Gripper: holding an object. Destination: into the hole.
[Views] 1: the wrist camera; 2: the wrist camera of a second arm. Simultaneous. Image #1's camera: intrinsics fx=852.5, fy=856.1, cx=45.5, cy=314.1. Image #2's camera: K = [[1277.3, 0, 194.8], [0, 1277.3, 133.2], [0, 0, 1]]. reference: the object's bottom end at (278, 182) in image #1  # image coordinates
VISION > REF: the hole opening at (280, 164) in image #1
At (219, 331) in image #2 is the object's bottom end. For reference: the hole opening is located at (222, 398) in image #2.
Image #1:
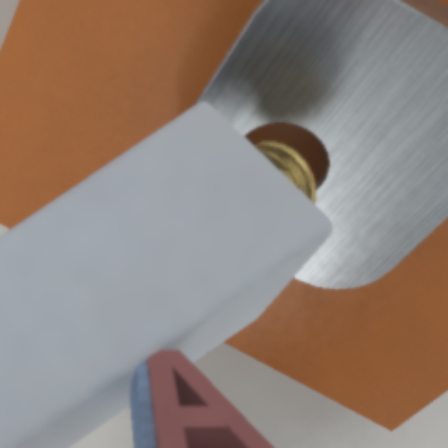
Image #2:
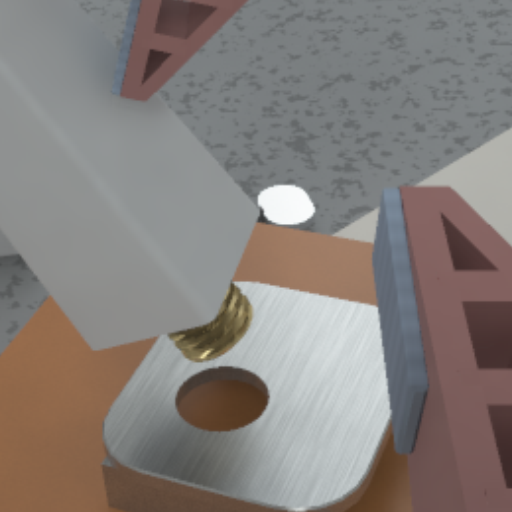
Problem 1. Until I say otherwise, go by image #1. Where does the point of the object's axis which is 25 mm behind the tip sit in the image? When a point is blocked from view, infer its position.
(184, 246)
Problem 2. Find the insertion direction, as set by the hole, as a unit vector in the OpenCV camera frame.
[0.30, -0.67, 0.67]
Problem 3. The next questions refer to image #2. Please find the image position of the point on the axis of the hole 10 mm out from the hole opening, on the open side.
(218, 356)
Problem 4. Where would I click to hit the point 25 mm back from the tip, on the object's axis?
(141, 236)
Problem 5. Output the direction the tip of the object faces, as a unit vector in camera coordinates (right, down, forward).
[0.56, 0.73, 0.40]
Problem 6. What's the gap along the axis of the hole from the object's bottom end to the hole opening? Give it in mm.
12.2 mm
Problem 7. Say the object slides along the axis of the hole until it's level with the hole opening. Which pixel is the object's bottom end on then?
(224, 381)
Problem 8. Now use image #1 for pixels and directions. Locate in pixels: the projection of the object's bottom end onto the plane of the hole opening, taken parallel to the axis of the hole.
(286, 144)
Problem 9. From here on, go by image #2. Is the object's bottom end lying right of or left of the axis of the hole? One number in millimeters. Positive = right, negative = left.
0.7
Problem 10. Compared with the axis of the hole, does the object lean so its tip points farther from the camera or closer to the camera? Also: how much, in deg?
4 degrees closer
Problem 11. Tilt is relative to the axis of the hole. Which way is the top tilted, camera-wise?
Away from the camera.
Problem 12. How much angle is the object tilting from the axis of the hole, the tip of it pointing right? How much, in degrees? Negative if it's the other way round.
29
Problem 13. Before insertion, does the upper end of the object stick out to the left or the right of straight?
left
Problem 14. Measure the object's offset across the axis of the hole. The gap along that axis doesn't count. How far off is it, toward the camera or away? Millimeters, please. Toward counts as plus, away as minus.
-4.4 mm
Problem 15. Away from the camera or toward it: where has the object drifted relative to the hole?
Away from it
